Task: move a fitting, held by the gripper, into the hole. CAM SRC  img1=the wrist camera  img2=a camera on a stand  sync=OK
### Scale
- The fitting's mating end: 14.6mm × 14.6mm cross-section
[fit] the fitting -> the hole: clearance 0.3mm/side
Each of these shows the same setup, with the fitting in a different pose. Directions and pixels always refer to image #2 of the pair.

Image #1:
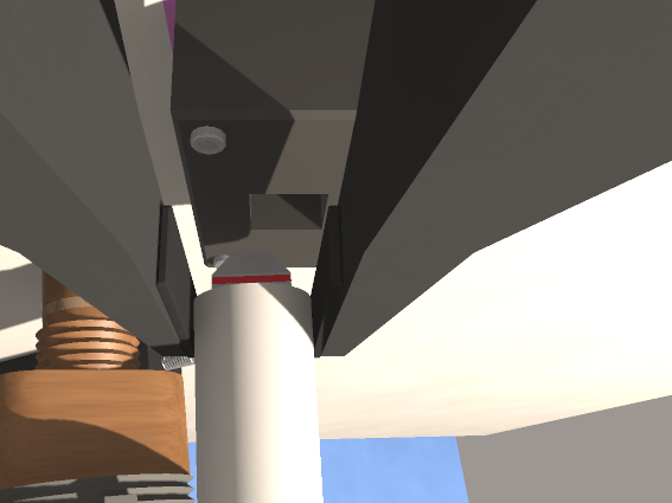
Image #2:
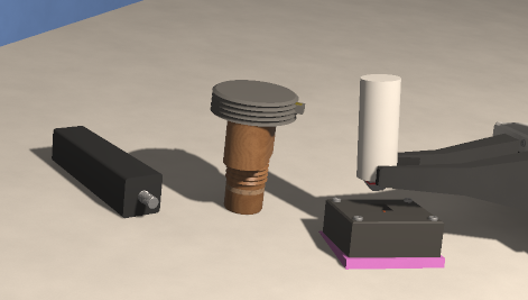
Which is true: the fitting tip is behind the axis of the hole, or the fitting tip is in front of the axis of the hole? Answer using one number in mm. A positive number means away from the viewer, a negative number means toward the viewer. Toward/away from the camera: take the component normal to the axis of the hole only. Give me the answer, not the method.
6.8
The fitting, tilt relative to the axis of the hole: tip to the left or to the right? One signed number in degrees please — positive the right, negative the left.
3.5
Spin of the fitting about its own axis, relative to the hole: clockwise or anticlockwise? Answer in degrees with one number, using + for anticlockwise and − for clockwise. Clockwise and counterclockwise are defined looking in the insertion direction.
0.0
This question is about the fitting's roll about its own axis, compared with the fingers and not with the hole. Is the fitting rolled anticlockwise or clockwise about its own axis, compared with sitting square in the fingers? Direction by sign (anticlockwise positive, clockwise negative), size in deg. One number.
-0.1

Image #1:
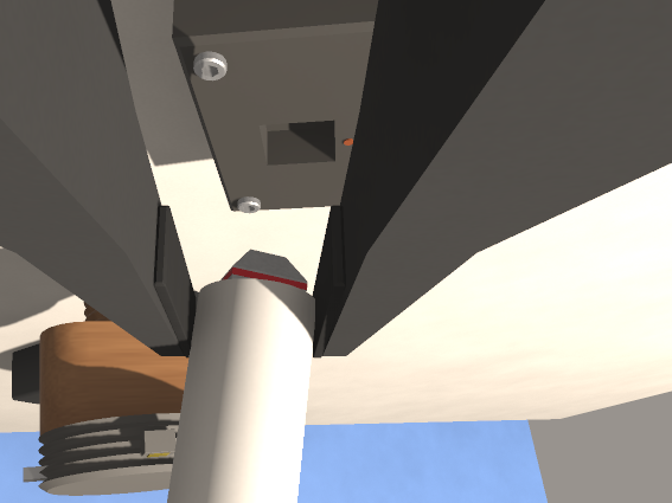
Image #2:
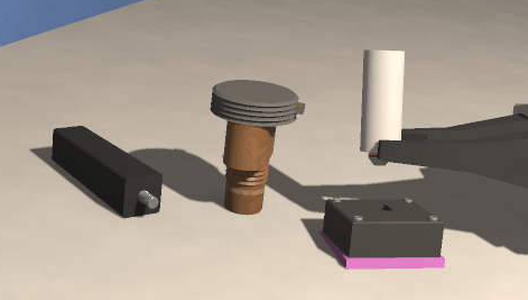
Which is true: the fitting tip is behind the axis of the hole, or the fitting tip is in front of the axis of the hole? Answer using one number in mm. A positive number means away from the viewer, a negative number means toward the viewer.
7.4
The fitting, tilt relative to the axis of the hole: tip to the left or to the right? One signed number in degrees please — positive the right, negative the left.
3.8
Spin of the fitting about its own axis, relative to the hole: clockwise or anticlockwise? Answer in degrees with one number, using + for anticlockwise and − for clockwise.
-24.4
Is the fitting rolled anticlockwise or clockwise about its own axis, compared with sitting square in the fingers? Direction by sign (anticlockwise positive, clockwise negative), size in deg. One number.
-17.9

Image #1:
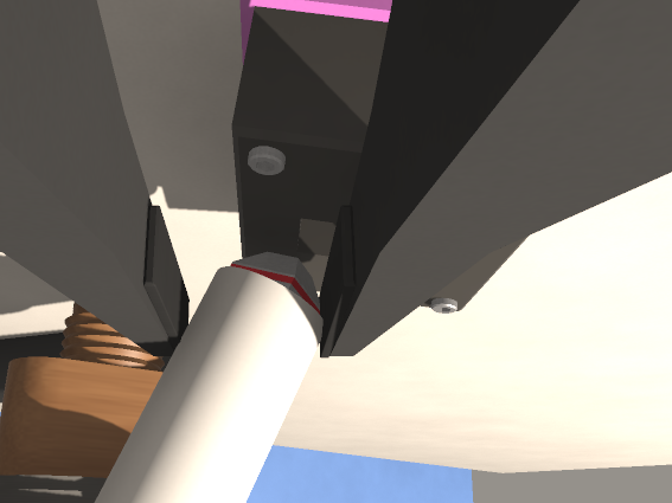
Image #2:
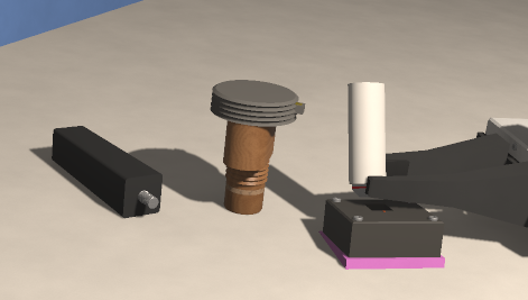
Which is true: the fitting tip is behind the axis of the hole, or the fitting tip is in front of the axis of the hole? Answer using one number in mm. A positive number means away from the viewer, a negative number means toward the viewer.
6.1
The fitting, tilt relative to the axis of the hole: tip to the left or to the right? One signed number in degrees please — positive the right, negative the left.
6.9
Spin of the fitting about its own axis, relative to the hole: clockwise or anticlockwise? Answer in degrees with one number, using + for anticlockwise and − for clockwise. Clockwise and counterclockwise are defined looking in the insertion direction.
27.7
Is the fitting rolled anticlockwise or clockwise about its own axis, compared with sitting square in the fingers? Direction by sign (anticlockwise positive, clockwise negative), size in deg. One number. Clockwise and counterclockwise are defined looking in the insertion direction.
27.9

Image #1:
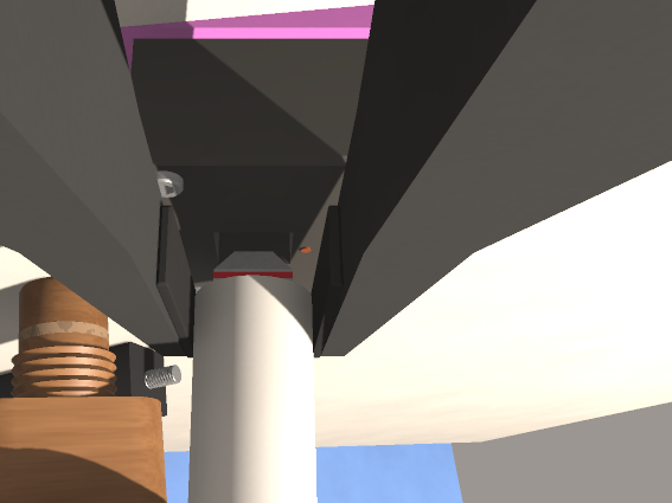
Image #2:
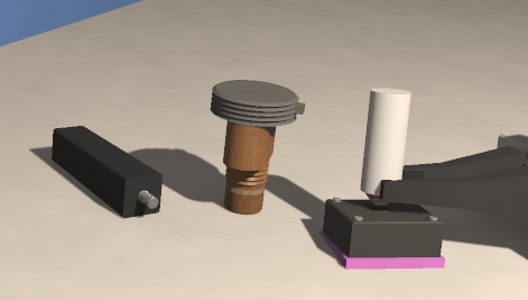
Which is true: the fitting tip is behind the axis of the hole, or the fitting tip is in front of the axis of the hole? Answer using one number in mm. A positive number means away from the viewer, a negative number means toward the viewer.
0.0
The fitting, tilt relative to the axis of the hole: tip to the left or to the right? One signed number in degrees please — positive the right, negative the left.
0.0
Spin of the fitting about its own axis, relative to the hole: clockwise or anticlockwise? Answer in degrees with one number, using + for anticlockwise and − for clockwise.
0.0
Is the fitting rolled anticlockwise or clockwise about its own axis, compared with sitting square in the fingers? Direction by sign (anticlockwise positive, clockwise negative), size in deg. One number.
0.0
